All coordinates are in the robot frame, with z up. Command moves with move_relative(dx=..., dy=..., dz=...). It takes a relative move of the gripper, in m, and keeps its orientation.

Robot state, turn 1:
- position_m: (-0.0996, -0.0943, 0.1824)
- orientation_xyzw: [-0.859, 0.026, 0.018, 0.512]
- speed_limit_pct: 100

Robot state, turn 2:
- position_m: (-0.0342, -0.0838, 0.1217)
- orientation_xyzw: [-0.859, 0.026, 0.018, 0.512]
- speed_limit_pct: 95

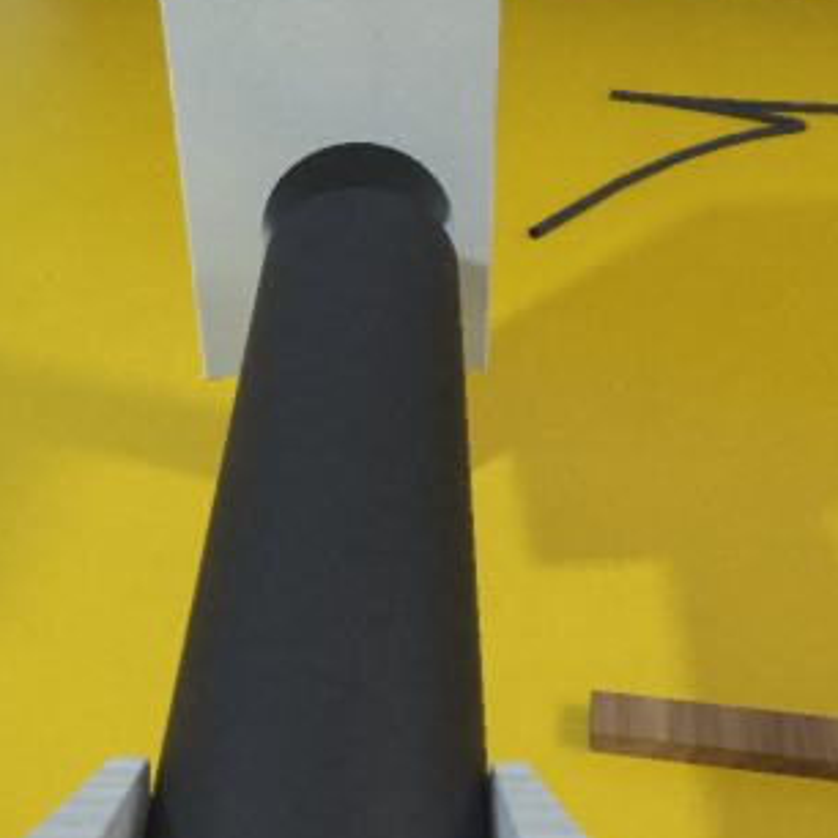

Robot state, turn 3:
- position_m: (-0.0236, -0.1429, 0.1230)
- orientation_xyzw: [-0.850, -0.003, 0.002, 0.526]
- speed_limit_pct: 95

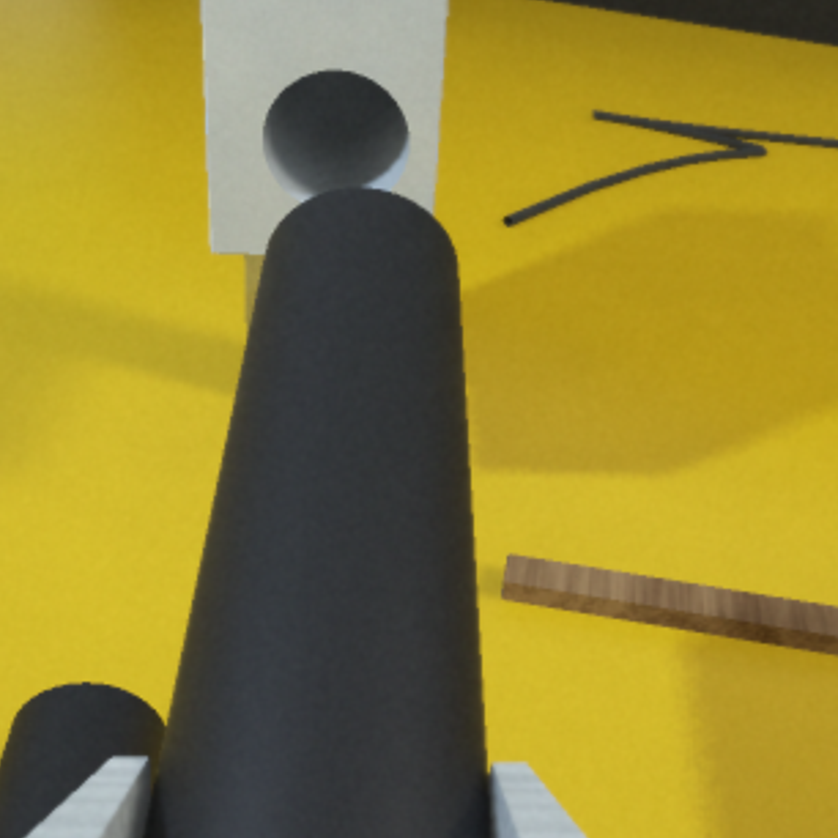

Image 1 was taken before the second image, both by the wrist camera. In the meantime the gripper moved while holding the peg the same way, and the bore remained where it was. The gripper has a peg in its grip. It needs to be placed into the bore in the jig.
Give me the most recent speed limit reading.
95%
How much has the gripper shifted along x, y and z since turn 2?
(0.0106, -0.0591, 0.0013)
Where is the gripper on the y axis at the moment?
-0.1429 m
